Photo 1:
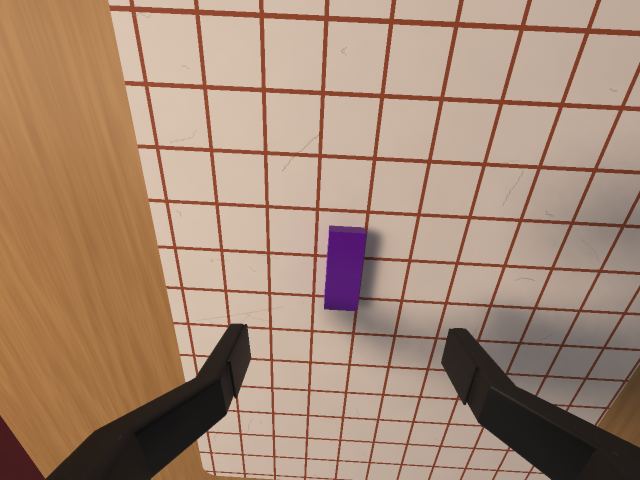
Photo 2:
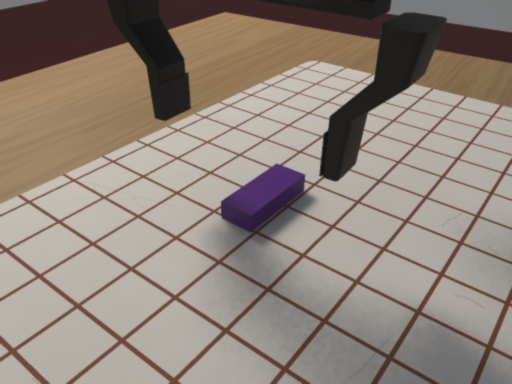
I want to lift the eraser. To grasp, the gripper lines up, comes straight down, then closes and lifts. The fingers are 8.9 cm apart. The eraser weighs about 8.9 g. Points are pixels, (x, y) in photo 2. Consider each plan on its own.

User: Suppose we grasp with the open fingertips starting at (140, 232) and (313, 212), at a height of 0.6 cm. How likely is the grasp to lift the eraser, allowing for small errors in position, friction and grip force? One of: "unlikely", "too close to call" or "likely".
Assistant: unlikely

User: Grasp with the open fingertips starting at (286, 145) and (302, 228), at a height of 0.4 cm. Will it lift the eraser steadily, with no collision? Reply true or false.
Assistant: false

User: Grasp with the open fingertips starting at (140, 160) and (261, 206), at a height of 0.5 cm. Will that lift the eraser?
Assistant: No.

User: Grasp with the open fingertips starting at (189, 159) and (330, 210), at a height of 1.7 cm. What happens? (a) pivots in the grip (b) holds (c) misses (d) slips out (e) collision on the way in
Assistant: c

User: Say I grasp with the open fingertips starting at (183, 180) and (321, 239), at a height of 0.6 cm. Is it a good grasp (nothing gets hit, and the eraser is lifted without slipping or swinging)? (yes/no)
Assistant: yes

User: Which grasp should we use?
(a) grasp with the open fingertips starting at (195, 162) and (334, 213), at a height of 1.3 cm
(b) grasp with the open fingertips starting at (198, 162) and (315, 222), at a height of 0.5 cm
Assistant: (b)
